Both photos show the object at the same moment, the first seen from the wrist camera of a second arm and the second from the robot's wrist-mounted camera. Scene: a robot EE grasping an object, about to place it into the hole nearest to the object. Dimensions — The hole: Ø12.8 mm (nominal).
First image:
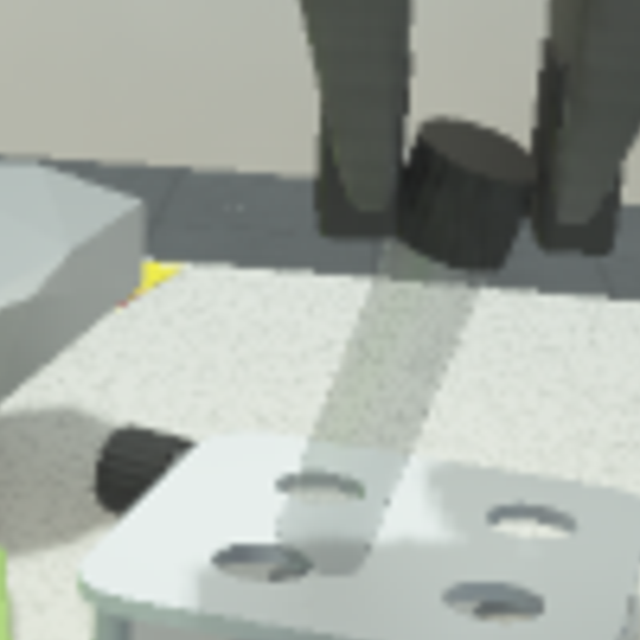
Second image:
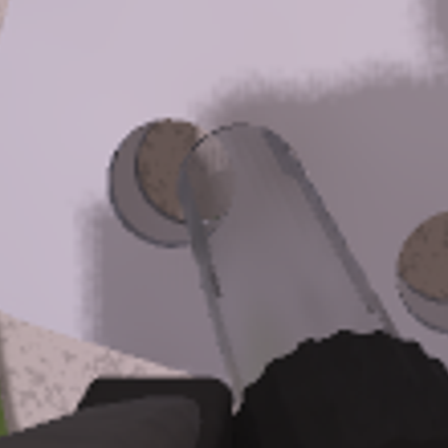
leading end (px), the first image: [317, 549]
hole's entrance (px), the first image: [261, 562]
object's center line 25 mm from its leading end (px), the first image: [384, 387]
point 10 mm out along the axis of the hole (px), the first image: [267, 487]
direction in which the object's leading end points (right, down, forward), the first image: [-0.28, 0.80, 0.53]
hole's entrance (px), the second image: [170, 183]
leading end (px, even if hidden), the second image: [238, 180]
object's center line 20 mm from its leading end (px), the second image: [273, 265]
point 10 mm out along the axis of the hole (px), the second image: [152, 197]
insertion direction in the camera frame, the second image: [0.00, -0.18, 0.98]
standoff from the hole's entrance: 2 mm
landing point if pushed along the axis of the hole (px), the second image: [240, 178]
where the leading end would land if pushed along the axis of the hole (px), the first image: [316, 563]
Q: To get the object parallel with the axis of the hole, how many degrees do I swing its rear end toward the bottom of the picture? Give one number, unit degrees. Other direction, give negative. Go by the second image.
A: -13
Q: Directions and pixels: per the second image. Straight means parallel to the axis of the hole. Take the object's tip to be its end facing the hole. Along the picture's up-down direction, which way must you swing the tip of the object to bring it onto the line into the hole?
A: Downward
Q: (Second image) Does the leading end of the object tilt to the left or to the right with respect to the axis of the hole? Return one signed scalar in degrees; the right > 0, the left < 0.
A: -14
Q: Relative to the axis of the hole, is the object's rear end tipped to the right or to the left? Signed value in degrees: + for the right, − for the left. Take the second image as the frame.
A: 14
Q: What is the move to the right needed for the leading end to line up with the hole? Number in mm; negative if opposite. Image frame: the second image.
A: -7
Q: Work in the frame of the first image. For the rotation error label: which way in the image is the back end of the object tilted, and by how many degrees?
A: Right, 15°
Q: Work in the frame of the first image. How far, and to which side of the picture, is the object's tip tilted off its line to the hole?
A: 15° to the left
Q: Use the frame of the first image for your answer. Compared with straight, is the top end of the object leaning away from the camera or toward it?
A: Toward
